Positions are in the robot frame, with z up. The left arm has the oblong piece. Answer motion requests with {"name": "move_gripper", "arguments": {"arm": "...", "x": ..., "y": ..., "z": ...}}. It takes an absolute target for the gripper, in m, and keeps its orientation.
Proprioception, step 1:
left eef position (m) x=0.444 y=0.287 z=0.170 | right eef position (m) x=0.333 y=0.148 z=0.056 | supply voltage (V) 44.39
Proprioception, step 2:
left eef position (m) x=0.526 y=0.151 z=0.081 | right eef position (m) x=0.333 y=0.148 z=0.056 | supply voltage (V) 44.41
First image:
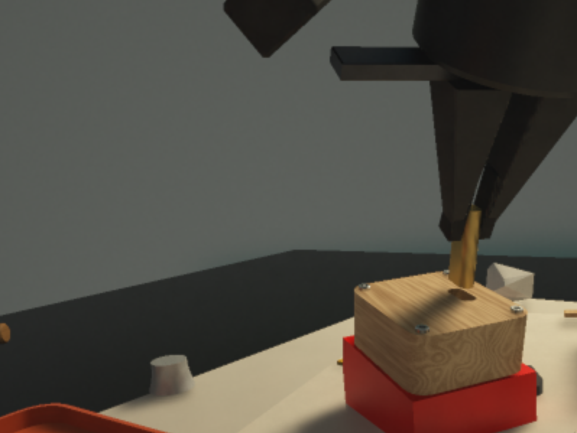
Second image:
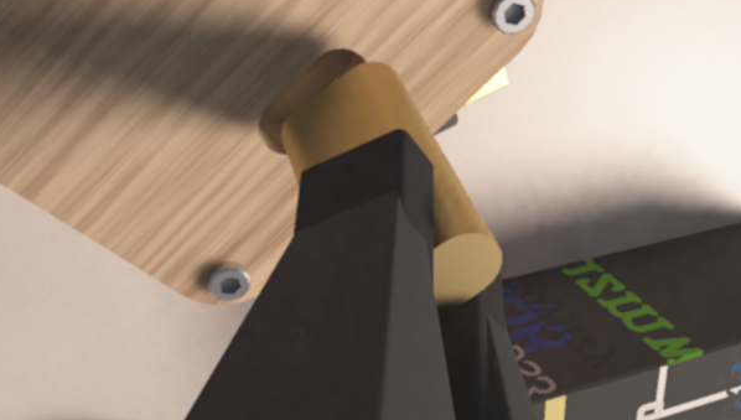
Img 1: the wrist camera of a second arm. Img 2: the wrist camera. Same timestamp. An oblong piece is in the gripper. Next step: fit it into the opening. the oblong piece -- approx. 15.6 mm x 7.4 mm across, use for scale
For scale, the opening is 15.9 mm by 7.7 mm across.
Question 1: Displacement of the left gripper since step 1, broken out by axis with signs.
x=0.082 y=-0.136 z=-0.089
